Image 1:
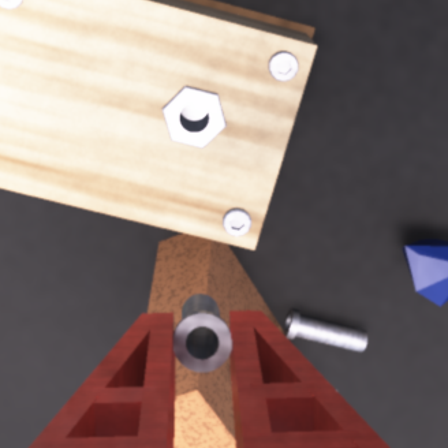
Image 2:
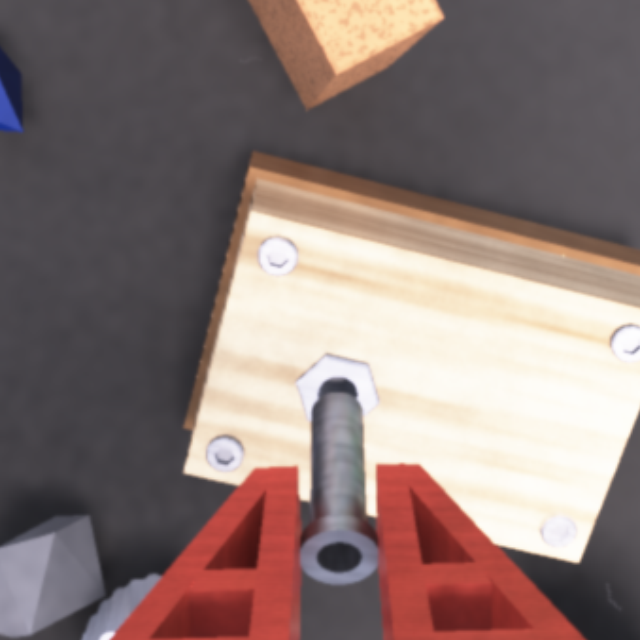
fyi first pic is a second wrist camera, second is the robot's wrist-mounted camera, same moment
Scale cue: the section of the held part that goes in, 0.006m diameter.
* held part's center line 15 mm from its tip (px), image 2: [338, 509]
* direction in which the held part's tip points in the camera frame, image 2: [-0.01, -0.58, 0.81]
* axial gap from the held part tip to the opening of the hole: 46.0 mm
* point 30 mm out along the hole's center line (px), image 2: [340, 496]
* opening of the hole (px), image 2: [337, 394]
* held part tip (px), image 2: [337, 412]

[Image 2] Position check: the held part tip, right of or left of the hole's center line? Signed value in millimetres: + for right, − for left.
-0.1

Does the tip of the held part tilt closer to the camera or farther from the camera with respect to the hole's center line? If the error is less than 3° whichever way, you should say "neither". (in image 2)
closer
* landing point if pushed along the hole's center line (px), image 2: [333, 270]

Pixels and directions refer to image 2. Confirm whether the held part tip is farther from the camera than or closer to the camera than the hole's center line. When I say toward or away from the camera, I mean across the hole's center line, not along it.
closer

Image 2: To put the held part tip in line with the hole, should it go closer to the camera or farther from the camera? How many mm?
20.7 mm farther
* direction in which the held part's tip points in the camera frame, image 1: [-0.01, -0.03, 1.00]
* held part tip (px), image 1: [200, 312]
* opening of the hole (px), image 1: [194, 118]
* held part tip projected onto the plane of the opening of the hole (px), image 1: [197, 213]
